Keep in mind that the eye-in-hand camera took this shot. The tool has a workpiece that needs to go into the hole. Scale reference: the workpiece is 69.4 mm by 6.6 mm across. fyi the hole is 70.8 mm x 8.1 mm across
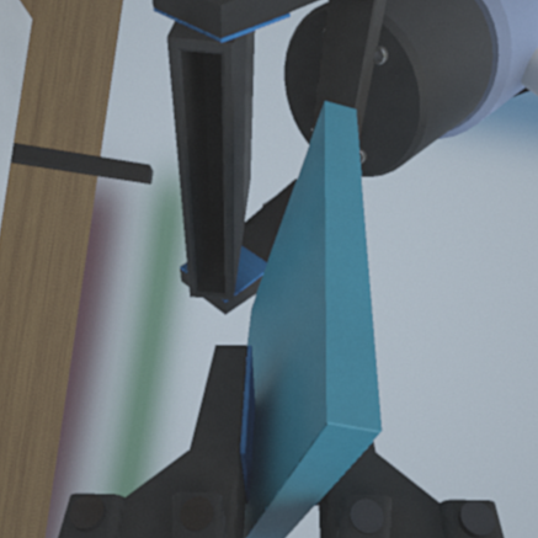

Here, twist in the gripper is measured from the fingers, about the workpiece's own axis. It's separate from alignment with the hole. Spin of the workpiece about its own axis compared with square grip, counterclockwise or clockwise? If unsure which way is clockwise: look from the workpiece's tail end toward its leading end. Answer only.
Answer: clockwise

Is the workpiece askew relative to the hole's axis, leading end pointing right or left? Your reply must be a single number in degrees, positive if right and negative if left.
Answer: 0

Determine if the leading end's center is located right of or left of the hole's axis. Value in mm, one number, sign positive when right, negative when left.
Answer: +22.2

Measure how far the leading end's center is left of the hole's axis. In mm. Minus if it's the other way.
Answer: -22.2

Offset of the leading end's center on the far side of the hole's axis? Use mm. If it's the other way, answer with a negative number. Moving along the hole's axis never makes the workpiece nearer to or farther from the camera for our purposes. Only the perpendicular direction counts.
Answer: +3.1

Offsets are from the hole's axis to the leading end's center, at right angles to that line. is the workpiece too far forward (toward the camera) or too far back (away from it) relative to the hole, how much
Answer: too far back, 3.1 mm

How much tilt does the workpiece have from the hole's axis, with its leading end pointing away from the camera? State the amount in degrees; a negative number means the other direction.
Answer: -2

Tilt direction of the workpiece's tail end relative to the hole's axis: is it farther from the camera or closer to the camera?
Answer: farther

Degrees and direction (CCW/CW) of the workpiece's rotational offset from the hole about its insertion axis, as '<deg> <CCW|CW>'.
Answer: 11 CW

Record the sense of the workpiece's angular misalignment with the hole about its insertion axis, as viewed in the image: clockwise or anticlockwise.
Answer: clockwise
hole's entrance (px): (206, 197)
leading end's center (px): (293, 227)
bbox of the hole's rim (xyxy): [180, 52, 225, 295]
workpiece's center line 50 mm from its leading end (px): (284, 409)
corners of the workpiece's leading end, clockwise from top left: (324, 100), (356, 109), (272, 312), (251, 308)
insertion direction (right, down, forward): [0.04, -0.72, 0.69]
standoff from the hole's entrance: 2.9 mm
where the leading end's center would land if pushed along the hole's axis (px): (294, 219)
